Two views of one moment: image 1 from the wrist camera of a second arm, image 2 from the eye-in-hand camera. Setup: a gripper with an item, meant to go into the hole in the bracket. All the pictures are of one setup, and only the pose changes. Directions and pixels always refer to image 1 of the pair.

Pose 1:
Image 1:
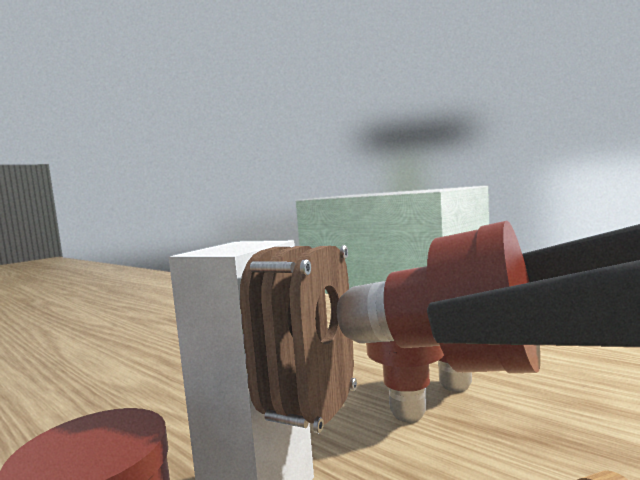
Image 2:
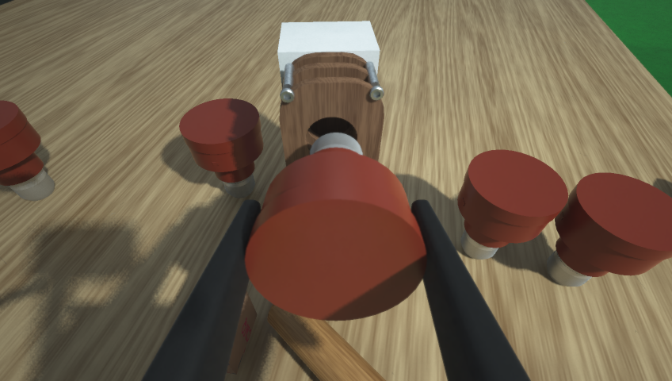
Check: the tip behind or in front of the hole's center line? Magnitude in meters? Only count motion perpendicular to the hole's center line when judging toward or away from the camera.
behind, 0.002 m

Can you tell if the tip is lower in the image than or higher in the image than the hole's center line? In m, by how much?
0.000 m

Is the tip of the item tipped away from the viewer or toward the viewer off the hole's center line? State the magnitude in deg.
away, 7 degrees

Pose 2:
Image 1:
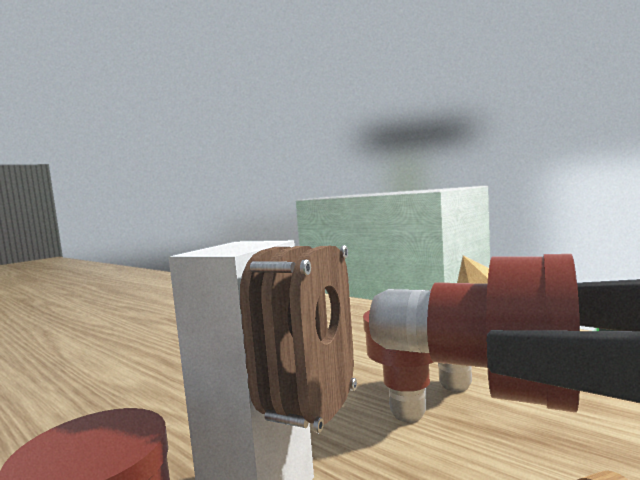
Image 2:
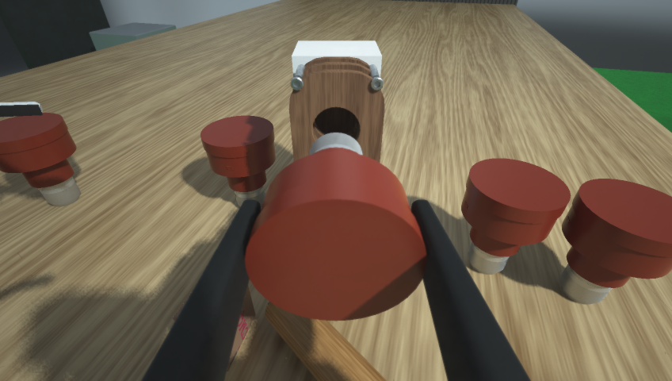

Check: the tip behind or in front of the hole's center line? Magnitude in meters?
0.000 m

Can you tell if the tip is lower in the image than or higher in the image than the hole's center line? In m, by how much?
0.000 m

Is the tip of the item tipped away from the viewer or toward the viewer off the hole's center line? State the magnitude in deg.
0 degrees

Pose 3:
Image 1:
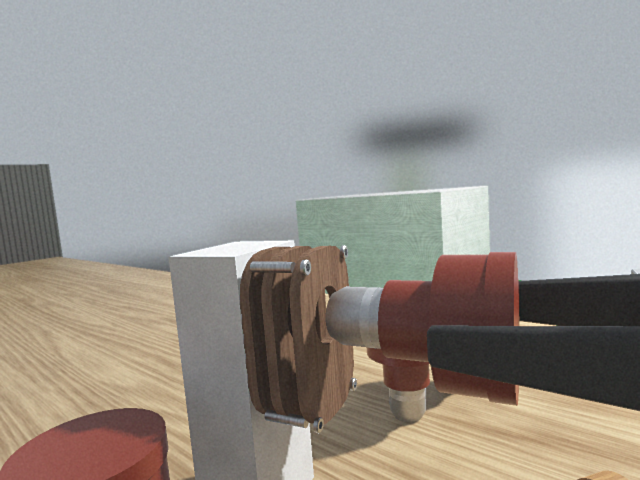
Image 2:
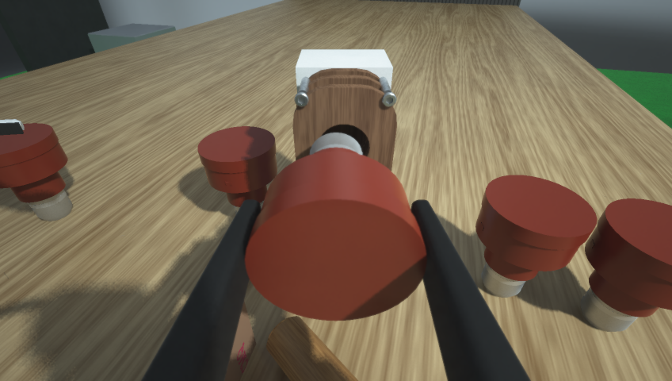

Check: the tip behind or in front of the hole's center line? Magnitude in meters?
in front, 0.004 m

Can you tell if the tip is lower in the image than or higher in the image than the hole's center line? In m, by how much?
0.000 m

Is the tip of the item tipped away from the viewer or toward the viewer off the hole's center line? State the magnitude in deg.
0 degrees

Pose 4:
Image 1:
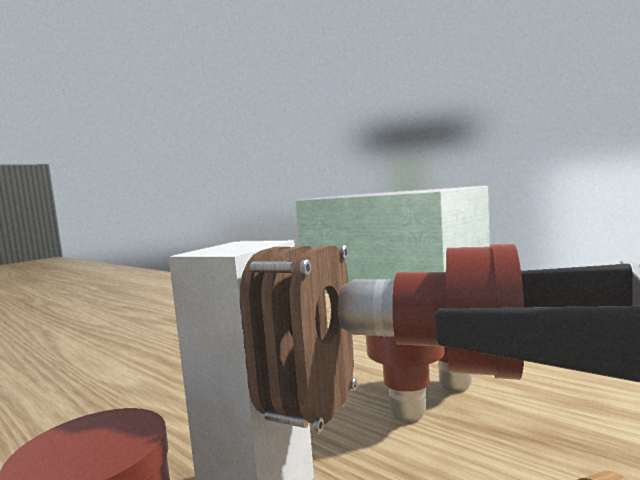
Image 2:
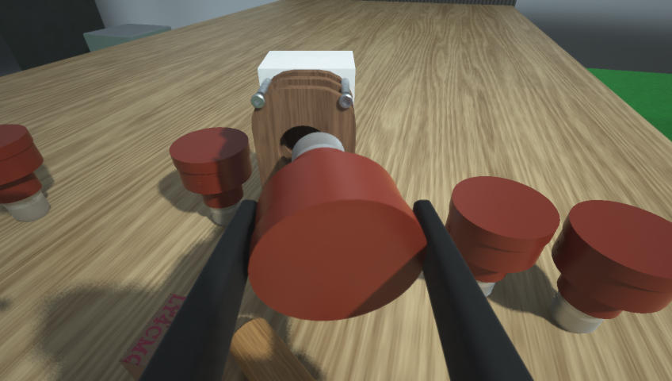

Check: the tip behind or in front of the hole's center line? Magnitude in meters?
behind, 0.006 m

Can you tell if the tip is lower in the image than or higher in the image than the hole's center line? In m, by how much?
higher, 0.004 m

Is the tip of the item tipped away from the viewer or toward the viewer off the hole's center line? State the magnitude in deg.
toward, 8 degrees
